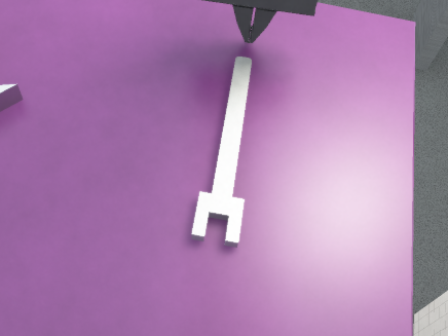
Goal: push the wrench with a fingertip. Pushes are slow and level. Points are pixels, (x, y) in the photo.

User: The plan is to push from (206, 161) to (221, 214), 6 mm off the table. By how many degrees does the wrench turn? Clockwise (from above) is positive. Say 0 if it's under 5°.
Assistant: -9
